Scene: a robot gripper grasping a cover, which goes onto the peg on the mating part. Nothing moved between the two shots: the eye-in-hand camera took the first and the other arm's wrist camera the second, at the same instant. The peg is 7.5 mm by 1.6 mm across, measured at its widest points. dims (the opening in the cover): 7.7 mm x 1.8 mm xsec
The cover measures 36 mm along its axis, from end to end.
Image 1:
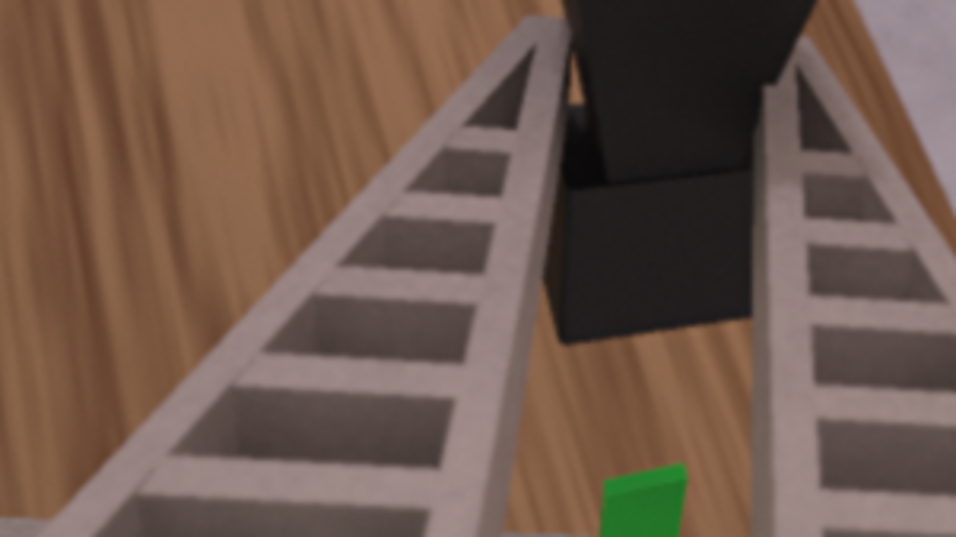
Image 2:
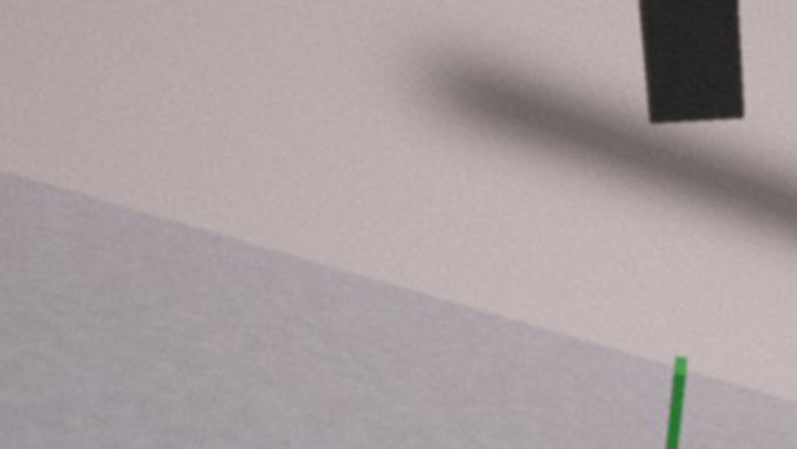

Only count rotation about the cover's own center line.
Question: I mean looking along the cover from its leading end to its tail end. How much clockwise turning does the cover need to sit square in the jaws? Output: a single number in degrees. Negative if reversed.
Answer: -16
